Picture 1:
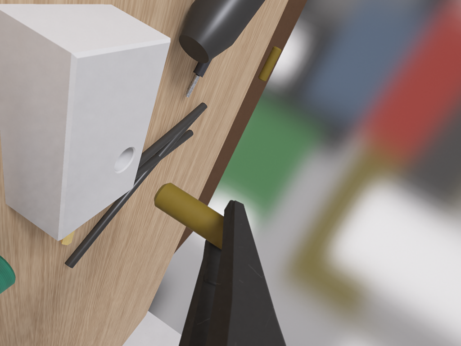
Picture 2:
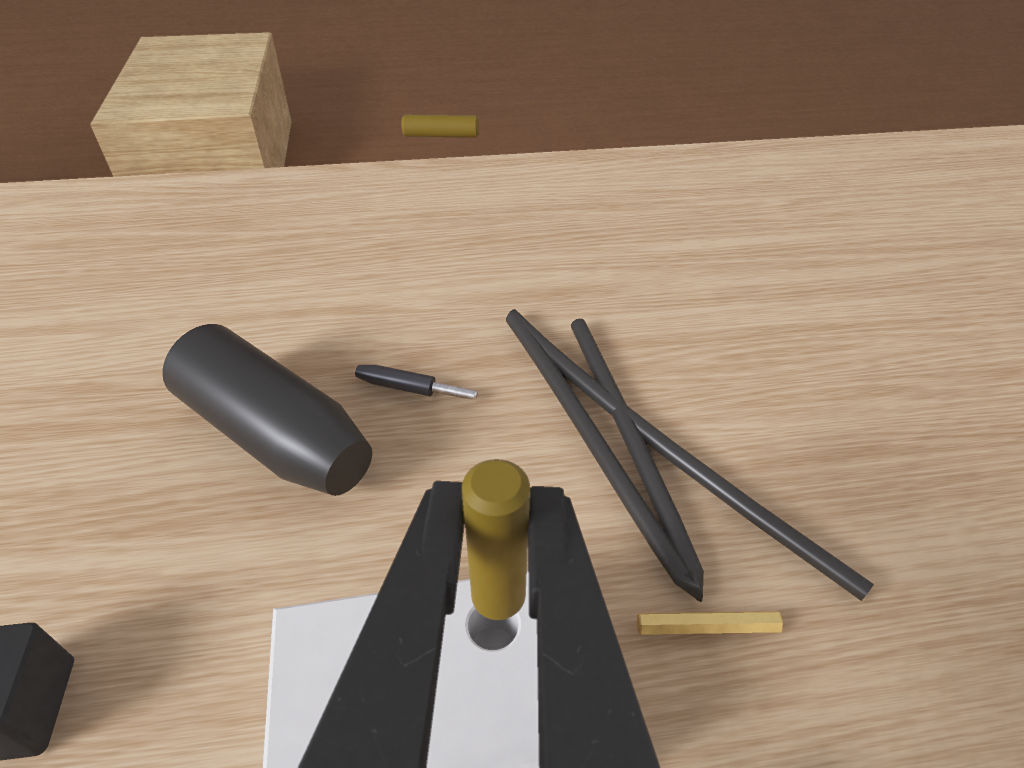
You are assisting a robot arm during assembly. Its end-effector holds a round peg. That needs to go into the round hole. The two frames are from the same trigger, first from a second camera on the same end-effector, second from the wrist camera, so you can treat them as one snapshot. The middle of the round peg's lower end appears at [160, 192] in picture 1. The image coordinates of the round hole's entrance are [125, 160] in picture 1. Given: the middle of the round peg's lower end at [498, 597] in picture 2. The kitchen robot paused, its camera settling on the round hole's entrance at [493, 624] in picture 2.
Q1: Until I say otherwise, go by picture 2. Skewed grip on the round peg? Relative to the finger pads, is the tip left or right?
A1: Right

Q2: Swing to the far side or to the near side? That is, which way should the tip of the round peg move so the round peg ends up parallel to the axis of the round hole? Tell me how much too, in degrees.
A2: 0.3 degrees to the near side

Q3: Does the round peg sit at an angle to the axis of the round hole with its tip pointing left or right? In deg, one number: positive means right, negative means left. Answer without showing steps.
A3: 0.7

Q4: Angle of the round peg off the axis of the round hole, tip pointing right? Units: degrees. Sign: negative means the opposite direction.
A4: 0.7

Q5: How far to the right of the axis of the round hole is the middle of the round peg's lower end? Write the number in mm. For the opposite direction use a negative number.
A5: 1.3

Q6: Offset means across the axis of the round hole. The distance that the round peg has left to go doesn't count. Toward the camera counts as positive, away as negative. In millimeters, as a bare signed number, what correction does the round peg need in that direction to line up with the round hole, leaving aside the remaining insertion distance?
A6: -4.1

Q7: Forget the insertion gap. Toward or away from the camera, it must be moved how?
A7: Away from the camera
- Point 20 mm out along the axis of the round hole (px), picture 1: [160, 183]
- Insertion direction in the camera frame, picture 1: [-0.84, -0.52, 0.14]
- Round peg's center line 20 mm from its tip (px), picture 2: [497, 552]
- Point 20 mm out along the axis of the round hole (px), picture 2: [492, 586]
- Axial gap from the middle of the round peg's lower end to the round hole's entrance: 23.1 mm
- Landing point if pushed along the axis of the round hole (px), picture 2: [498, 639]
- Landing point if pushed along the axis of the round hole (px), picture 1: [118, 165]
